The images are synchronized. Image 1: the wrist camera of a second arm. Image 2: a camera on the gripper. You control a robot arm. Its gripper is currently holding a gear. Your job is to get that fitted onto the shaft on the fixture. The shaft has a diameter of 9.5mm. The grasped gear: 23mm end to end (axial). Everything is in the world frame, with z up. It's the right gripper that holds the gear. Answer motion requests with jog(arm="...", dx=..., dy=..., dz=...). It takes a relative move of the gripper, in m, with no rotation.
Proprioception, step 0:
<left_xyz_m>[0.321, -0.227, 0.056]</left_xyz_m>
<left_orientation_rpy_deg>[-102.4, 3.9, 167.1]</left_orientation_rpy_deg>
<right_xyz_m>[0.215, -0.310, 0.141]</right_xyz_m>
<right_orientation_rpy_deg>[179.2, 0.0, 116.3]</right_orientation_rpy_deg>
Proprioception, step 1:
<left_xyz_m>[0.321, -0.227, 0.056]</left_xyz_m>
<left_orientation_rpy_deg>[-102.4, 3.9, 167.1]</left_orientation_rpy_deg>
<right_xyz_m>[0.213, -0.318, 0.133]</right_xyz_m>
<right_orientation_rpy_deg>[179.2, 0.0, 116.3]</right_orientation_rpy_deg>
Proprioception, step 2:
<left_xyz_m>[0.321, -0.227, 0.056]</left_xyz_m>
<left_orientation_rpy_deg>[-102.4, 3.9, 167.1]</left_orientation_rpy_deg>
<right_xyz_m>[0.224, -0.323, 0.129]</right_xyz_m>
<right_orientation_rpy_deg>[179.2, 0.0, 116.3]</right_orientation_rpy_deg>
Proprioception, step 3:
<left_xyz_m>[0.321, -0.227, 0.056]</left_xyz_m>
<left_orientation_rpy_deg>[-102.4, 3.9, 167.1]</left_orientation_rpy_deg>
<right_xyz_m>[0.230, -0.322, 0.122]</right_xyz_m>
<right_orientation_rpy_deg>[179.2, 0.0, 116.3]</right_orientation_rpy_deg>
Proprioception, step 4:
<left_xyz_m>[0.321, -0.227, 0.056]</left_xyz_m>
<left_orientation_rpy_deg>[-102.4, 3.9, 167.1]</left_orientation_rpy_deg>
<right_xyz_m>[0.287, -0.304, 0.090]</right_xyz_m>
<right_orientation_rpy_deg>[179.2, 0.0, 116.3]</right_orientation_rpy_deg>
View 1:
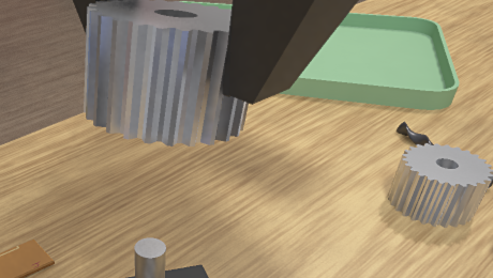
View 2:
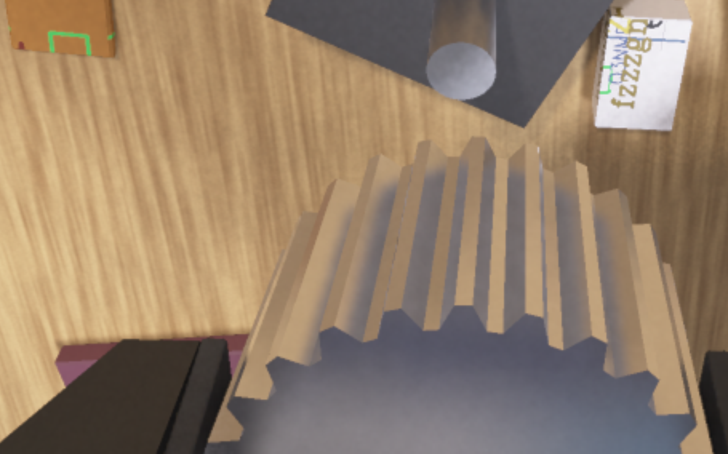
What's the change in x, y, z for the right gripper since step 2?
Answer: [0.063, 0.019, -0.039]
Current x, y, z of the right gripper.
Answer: [0.287, -0.304, 0.090]
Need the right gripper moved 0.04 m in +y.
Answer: jog(arm="right", dx=0.000, dy=0.040, dz=0.000)
